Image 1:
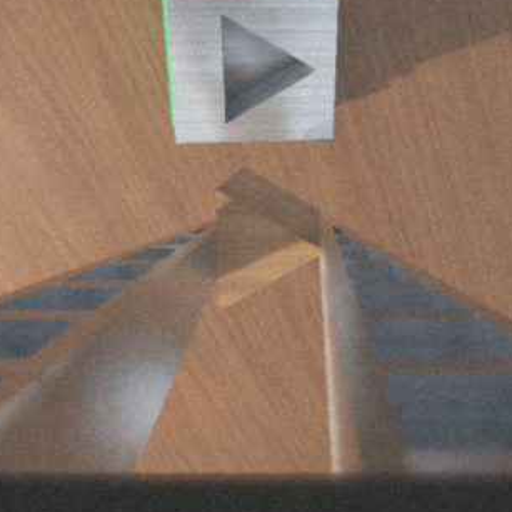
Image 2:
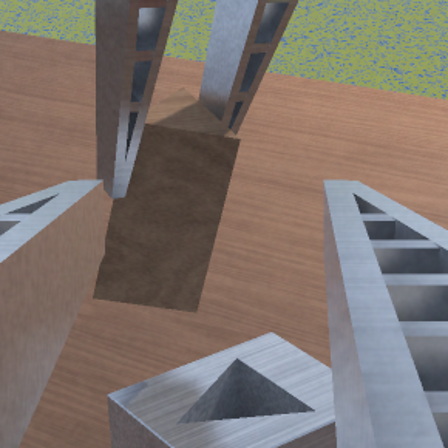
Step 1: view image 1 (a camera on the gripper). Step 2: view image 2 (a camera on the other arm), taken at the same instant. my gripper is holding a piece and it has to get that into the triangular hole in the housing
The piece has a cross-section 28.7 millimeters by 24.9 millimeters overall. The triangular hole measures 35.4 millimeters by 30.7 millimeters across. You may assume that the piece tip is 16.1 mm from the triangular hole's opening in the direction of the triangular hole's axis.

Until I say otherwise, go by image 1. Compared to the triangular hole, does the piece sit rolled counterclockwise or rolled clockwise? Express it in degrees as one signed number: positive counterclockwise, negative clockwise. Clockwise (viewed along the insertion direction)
0
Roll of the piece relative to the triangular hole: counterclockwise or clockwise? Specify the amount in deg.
0°
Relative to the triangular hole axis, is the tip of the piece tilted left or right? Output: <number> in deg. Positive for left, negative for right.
-5
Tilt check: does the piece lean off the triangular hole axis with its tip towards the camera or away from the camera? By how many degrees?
away, 16°
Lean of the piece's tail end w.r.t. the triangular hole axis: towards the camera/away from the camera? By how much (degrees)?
towards, 16°
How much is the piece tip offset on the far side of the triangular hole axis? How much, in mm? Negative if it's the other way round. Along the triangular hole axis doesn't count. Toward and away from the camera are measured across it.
+42.1
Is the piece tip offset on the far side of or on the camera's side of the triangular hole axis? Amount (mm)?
far side, 42.1 mm
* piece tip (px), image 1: (269, 209)
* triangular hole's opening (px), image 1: (255, 70)
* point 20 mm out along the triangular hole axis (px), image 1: (258, 84)
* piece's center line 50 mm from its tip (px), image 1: (254, 246)
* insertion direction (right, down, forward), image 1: [-0.14, -0.39, 0.91]
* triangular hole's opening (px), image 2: (243, 396)
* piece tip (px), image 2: (145, 288)
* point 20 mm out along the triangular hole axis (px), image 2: (239, 327)
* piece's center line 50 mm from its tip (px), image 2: (180, 132)
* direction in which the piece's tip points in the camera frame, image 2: [-0.24, 0.88, 0.42]
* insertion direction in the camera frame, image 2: [0.03, 0.95, 0.31]
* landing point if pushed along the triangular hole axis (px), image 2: (148, 339)
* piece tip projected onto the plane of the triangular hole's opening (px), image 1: (266, 190)
